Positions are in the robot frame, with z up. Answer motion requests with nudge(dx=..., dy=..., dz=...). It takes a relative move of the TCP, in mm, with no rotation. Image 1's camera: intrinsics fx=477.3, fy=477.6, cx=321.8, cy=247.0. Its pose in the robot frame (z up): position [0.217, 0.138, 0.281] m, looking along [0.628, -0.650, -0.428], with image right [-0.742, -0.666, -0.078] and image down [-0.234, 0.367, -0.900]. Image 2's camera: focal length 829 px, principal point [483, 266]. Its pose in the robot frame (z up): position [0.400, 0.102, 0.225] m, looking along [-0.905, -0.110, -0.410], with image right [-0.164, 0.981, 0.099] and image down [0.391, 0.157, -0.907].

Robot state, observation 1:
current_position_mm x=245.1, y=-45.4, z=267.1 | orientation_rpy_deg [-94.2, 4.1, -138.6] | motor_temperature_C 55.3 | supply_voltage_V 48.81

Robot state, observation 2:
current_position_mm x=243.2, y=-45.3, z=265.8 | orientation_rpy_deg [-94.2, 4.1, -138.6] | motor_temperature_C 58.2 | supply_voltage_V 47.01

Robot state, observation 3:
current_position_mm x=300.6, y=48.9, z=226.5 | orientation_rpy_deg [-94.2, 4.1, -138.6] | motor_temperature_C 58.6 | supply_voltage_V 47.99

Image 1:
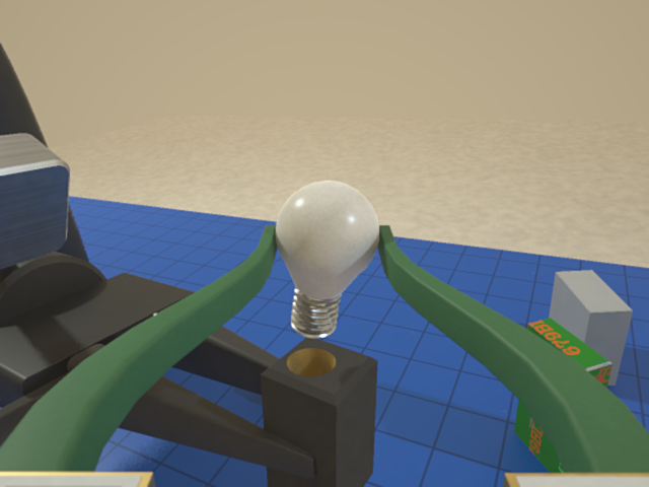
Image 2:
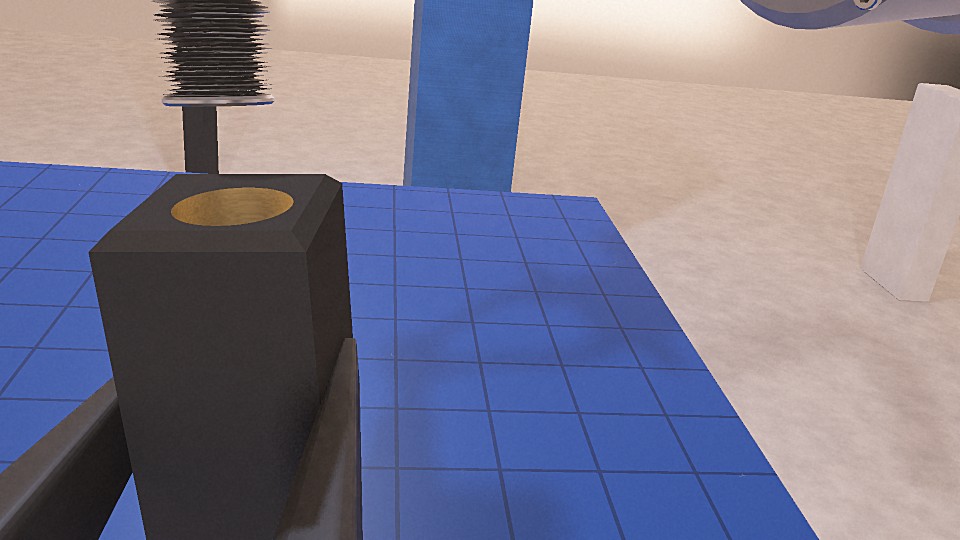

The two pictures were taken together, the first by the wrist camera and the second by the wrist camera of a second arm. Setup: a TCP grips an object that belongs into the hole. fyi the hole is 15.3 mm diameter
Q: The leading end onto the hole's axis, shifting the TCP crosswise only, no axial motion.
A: nudge(dx=0.5, dy=0.4, dz=0.0)
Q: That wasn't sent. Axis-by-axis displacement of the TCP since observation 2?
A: x=57.4, y=94.2, z=-39.3
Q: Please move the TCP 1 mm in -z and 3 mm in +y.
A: nudge(dx=0.0, dy=3.0, dz=-1.0)
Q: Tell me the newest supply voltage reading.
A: 47.99 V
